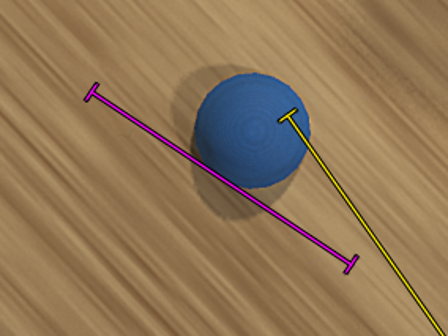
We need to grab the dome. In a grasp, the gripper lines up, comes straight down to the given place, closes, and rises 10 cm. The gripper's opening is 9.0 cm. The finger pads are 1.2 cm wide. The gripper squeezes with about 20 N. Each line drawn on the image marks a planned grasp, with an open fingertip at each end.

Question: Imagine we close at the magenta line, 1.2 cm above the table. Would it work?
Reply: No.
